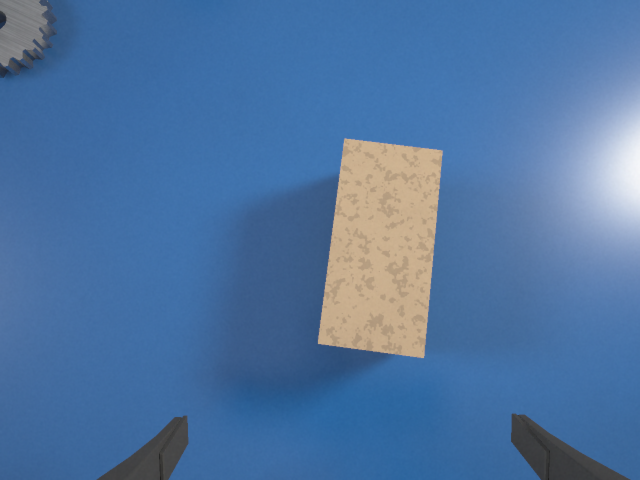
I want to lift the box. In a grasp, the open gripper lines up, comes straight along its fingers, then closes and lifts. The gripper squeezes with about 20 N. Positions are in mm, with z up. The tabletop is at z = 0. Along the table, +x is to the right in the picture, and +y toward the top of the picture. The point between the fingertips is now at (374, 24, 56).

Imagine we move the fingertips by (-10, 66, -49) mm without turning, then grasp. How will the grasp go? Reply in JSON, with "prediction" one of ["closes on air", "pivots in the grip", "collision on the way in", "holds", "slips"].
{"prediction": "holds"}

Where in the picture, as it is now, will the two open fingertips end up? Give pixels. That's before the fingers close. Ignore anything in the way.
(206, 249) and (434, 246)
